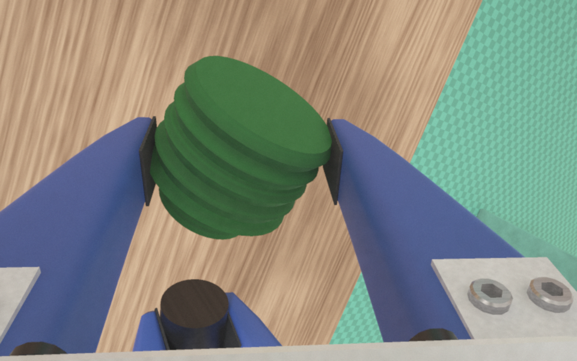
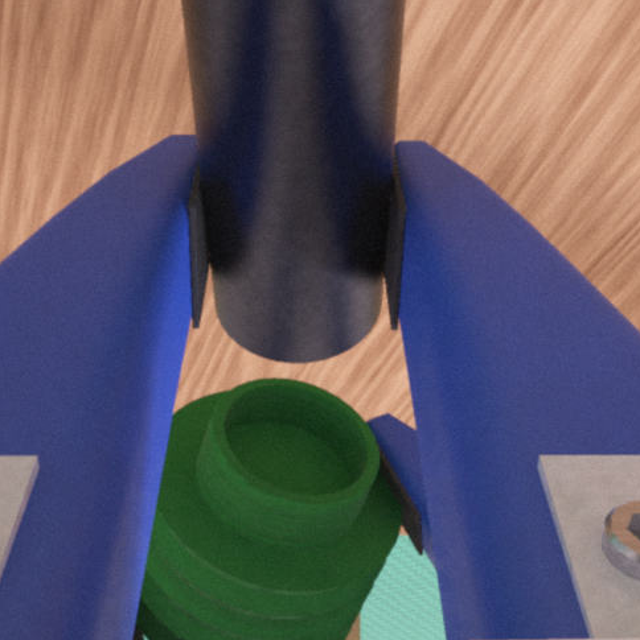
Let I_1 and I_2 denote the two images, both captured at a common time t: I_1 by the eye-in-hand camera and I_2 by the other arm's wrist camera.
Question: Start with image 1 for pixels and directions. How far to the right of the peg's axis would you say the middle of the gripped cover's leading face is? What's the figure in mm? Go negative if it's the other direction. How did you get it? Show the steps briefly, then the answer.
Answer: Leading end at [204, 204], peg at [195, 302]
Gap along the axis ≈ 33.4 mm
Pushed straight on, it lands at [195, 298]
Its miss has a component of 0.4 px left
Scale that way ≈ 3.45 px/mm
Offset = 0.4 / 3.45 = 0.1 mm
Answer: -0.1
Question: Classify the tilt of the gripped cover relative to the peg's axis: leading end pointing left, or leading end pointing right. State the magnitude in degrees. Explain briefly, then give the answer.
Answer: Leading end at [204, 204]
30 mm back along its center line: [260, 114]
If it were straight, that would be at [214, 95]
The difference has a component of 47.0 px right
At about 4.35 px/mm, that's 47.0 / 4.35 = 10.8 mm
Its tail end leans asin(10.8 / 30) = 21° that way, so its leading end points left
Answer: 21° left
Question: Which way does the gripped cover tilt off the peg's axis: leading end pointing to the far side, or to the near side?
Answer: far side
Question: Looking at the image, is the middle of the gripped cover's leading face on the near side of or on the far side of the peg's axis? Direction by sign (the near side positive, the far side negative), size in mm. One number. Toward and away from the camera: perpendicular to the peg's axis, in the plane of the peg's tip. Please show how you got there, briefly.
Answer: Image 1: leading end at [204, 204], peg at [195, 302]
Image 2: leading end at [297, 437], peg at [299, 295]
Let g be the gap along the axis, d the offset away from image 1's camera, and s the offset to the right in image 1
s ≈ -0.1 mm
In image 1 it looks 24.8 mm out along the axis: 0.71 g + 0.7 d = 24.8
In image 2 it looks 20.1 mm out along the axis: 0.64 g - 0.71 d + 0.3 s = 20.1
Solving: g = 33.3 mm, d = 1.7 mm
Answer: -1.7
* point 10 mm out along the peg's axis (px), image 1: [197, 276]
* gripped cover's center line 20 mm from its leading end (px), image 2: [259, 529]
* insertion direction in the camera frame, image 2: [0.05, -0.67, -0.74]
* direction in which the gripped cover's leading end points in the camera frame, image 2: [0.33, -0.79, -0.51]
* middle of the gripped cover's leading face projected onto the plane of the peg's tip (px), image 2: [294, 285]
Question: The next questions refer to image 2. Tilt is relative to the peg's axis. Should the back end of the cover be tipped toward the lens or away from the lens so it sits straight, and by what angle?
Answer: Away from the lens, 13°
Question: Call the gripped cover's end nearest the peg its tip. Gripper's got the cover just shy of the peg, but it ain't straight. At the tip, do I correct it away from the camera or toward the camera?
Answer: Toward
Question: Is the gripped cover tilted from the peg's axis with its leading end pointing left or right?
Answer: right
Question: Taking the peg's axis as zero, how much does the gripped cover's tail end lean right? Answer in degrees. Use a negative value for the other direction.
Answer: -17
